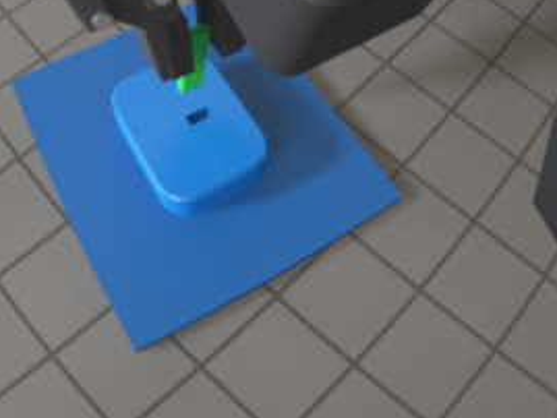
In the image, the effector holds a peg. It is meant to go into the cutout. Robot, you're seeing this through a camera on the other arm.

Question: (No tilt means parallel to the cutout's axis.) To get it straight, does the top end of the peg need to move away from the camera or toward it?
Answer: Toward
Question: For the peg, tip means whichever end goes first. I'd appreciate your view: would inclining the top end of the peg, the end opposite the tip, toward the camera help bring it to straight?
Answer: Yes
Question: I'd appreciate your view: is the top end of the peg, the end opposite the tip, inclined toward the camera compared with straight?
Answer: No
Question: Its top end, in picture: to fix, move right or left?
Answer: left
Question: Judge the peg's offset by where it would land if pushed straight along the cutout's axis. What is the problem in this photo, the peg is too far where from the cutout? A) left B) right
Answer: A
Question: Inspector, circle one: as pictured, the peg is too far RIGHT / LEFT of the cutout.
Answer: Left
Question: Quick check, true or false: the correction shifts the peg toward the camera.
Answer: True
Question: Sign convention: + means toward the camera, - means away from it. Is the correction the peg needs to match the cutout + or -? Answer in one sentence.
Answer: The correction is +.
